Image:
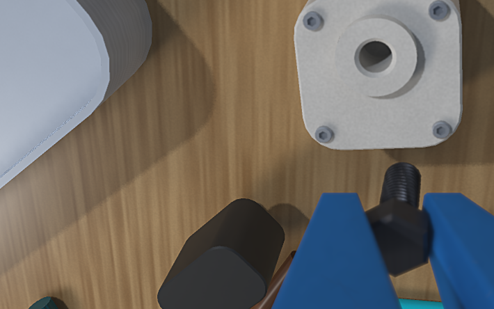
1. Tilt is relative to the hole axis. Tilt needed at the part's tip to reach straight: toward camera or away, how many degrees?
Away, 2.4°
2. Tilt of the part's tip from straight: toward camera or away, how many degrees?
Toward, 2.4°
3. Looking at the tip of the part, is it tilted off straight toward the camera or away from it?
Toward
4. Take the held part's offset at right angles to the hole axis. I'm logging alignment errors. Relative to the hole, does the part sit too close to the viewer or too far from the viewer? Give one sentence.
It sits too far from the viewer.
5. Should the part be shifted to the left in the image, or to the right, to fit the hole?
It should be shifted to the left.
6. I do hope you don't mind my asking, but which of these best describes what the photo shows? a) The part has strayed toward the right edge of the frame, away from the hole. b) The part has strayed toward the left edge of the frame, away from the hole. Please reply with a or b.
a
